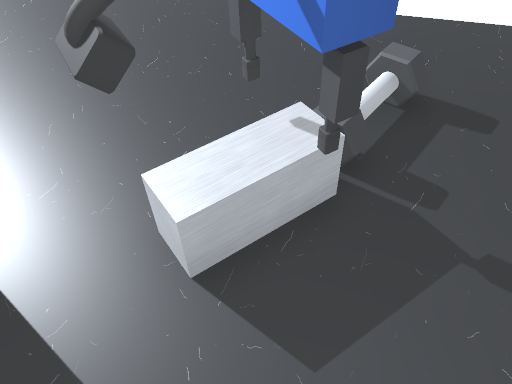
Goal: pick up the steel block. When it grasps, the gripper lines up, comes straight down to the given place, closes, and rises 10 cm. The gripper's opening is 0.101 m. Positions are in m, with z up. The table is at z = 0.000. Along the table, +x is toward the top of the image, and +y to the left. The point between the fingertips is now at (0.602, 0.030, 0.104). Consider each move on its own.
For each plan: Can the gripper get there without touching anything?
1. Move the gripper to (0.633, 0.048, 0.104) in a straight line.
Yes
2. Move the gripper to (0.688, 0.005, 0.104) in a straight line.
Yes
